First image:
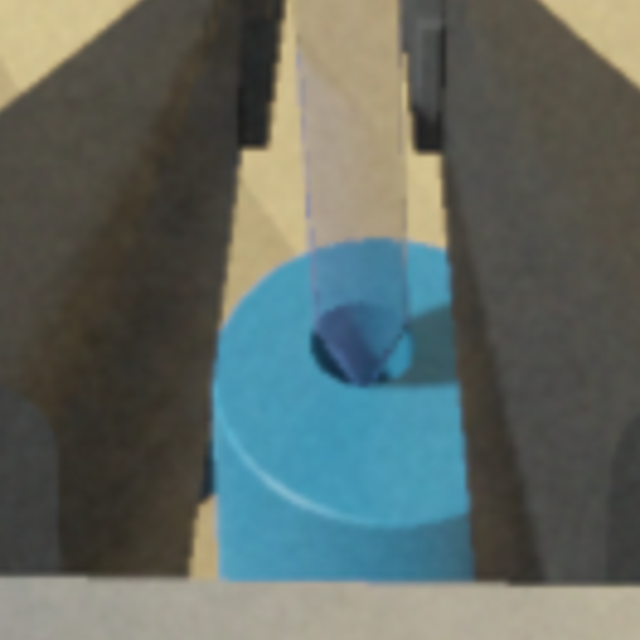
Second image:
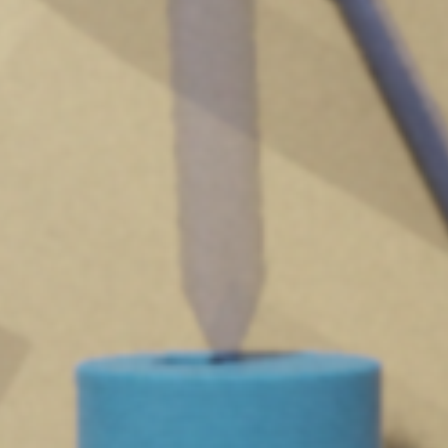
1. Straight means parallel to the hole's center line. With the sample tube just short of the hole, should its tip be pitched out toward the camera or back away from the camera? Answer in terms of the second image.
Out toward the camera

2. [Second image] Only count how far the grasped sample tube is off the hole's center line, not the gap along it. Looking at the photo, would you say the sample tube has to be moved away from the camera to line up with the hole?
Yes

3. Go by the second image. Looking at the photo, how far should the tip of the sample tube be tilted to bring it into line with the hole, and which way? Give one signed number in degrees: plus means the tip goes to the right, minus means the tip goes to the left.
-2°

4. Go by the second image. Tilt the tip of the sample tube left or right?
Left

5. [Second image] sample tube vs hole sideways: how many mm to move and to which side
3 mm, left

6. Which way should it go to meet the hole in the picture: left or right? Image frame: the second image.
Left
